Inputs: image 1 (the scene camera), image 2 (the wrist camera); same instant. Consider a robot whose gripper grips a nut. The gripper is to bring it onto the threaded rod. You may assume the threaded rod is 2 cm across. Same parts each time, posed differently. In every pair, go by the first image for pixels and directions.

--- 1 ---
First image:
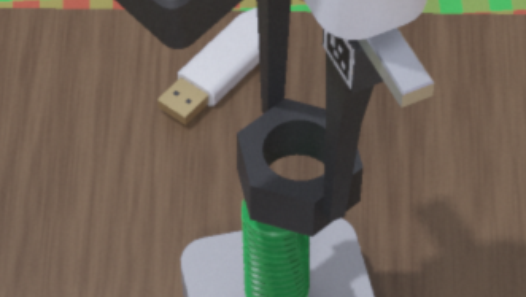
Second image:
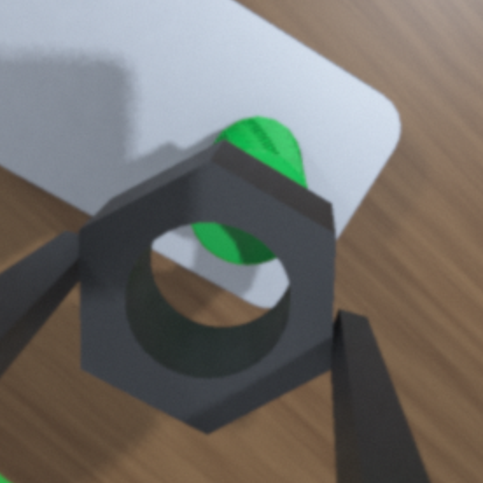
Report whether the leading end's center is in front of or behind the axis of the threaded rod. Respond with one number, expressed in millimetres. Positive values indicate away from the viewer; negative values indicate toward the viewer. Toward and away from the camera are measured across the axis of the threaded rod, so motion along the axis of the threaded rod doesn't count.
+1.3
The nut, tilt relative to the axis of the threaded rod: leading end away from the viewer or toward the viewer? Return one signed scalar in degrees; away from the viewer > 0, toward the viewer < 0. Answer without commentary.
+1
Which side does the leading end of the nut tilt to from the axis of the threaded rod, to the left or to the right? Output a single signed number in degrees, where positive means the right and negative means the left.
-2
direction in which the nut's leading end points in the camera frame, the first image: [-0.03, 0.59, 0.80]
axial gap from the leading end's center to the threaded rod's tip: 8.9 mm

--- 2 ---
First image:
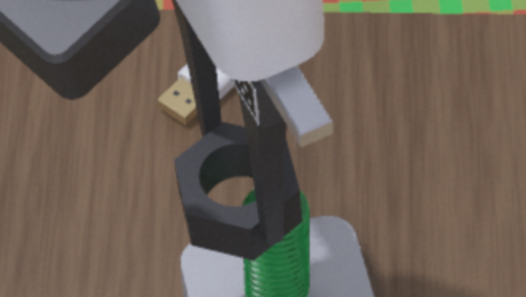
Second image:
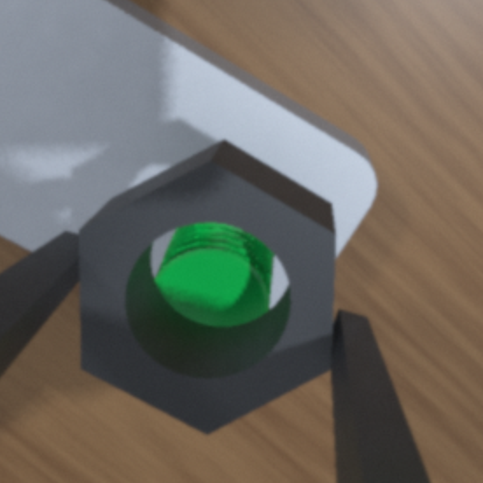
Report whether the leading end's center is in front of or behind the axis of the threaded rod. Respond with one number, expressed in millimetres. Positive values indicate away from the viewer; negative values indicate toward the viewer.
-4.9
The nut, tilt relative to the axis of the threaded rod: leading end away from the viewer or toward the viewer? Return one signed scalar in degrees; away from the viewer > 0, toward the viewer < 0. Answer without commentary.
+3
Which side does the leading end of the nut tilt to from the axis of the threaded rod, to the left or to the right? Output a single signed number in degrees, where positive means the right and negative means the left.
+3
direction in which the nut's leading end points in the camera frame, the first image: [0.04, 0.56, 0.83]
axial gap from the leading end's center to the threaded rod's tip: 7.1 mm
